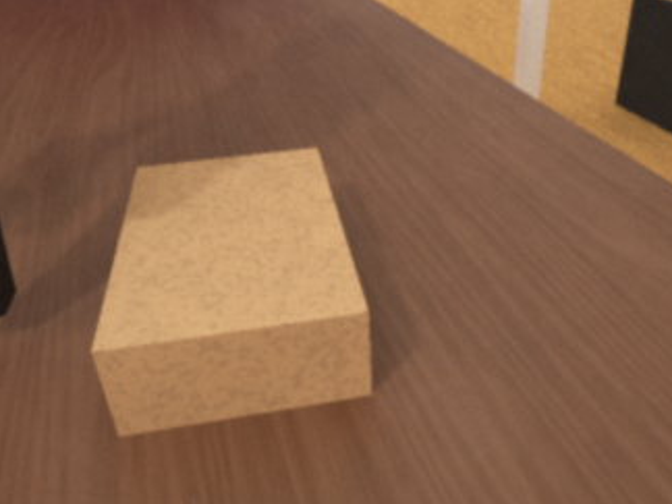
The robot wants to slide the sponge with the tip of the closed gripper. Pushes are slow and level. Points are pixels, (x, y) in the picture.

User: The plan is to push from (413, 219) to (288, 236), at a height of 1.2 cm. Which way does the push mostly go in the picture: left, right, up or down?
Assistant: left

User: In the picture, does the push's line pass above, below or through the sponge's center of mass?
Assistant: Above it

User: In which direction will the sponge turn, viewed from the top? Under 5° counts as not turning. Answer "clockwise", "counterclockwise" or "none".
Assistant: counterclockwise
